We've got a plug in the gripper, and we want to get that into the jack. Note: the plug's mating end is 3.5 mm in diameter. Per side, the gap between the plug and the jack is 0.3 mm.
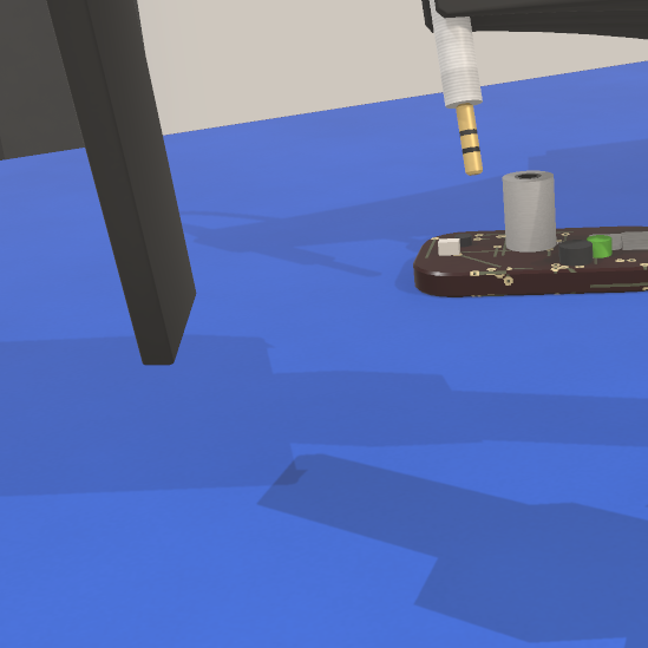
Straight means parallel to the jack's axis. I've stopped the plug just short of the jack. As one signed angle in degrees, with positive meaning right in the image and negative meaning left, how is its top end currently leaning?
-5.4°

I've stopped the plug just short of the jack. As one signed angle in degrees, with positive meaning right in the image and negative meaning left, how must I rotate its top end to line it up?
5.4°

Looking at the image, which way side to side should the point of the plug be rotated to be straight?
Left

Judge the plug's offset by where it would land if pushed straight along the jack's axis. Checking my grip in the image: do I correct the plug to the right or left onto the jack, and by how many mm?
Right, 11 mm

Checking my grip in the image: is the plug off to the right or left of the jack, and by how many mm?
Left, 11 mm

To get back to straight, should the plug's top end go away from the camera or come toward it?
Toward

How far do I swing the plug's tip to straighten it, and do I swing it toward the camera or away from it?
19.0°, away from the camera

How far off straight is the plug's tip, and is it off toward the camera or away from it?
19.0°, toward the camera

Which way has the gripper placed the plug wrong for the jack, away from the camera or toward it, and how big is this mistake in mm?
Toward the camera, 14 mm.

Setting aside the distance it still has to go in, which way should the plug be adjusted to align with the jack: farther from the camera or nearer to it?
Farther
